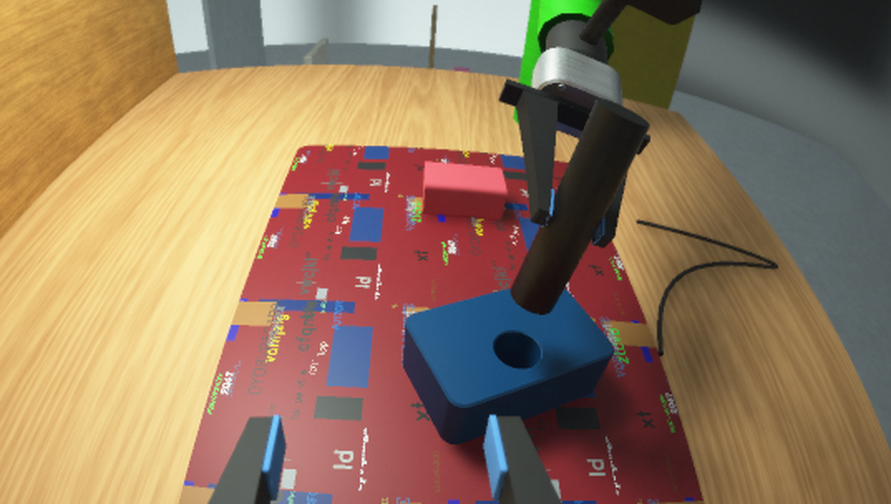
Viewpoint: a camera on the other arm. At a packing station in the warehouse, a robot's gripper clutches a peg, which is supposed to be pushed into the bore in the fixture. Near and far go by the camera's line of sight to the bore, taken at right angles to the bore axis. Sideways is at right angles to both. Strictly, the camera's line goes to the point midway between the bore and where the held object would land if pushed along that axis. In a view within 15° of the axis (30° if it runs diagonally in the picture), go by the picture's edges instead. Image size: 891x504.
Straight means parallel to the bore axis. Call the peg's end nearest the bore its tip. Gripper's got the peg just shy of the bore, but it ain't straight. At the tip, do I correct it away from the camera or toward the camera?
Away

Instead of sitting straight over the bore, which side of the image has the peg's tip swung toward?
Left

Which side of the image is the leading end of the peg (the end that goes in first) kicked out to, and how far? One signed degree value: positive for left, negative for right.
8.9°

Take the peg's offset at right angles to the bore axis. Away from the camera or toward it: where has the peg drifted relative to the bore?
Away from it

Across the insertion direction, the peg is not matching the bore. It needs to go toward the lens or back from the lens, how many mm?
Toward the lens, 4.8 mm.

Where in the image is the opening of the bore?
(518, 348)

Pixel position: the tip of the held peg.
(532, 298)

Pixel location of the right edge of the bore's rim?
(541, 356)

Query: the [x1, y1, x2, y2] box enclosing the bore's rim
[494, 331, 541, 368]

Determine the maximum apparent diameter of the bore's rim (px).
48 px

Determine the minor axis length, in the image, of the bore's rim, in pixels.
35 px

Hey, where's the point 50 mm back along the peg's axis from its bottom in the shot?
(565, 232)

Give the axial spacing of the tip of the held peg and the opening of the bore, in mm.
41.6 mm

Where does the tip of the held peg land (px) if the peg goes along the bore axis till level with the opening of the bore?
(517, 343)
